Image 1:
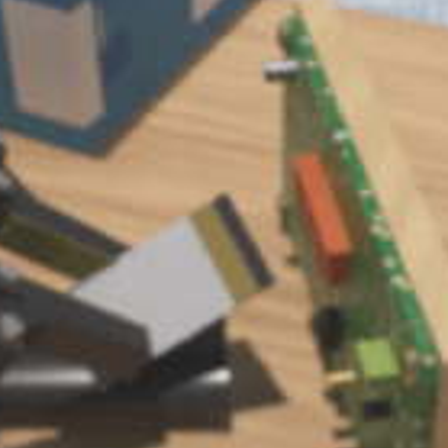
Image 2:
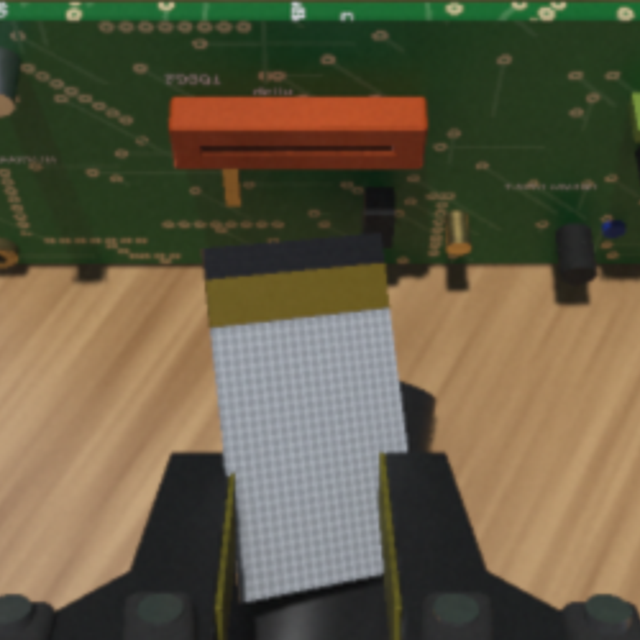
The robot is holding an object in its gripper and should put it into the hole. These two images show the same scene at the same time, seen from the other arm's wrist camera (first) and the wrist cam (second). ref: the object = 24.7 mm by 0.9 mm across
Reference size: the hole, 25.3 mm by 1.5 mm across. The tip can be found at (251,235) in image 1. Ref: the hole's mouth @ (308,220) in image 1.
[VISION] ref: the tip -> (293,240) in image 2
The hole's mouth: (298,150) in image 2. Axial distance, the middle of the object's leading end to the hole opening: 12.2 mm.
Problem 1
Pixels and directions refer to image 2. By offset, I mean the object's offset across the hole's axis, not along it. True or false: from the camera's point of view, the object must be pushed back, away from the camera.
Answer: False
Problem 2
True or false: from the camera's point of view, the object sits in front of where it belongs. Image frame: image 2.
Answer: False
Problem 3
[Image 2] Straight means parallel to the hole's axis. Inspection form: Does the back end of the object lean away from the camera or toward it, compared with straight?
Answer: The back end leans 26.3° away from the camera.
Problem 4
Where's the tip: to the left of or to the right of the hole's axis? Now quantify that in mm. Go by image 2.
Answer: Left, 1 mm
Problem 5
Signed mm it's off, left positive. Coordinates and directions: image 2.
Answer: 1 mm
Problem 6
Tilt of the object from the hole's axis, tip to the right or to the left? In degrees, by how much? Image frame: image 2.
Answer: Left, 6.9°
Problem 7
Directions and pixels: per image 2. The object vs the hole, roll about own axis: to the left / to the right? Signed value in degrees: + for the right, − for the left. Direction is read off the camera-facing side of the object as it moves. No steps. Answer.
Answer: 20.3
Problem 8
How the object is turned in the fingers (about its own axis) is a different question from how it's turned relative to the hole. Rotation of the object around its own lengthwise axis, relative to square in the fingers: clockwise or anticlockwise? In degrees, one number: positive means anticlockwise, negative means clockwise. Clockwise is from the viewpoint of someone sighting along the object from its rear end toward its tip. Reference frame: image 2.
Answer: -21.9
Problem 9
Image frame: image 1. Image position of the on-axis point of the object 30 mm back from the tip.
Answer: (131,309)
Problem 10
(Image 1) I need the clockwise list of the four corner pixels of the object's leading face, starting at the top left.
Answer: (226,191), (228,193), (277,281), (276,280)
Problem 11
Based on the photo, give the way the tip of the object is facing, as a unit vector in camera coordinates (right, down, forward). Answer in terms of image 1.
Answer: [0.85, -0.51, -0.09]
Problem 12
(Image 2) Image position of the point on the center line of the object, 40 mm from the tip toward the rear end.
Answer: (330,557)
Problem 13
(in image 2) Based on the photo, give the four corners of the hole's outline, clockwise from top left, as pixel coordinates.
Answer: (202,147), (394,146), (393,153), (203,153)
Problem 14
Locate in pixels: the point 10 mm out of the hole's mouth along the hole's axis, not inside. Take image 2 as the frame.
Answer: (298,214)
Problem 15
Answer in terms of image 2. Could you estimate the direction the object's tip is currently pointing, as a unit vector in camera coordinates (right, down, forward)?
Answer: [-0.12, -0.99, 0.11]
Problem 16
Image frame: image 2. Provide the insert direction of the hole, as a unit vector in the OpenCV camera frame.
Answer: [0.00, -0.84, 0.54]
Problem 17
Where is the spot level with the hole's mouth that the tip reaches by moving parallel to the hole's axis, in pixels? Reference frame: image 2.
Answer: (293,162)
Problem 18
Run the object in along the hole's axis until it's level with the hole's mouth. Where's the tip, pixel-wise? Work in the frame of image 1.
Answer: (307,229)
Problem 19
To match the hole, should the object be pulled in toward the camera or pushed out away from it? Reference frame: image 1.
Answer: Pulled in
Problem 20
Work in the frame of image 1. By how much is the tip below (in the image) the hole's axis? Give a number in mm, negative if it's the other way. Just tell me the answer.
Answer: 2
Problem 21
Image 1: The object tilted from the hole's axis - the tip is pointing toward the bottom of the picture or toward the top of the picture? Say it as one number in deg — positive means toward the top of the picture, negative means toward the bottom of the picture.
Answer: 24.5
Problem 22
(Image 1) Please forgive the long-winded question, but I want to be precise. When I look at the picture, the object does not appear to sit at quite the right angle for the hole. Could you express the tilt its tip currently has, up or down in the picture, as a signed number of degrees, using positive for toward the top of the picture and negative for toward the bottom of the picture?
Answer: +24.5°
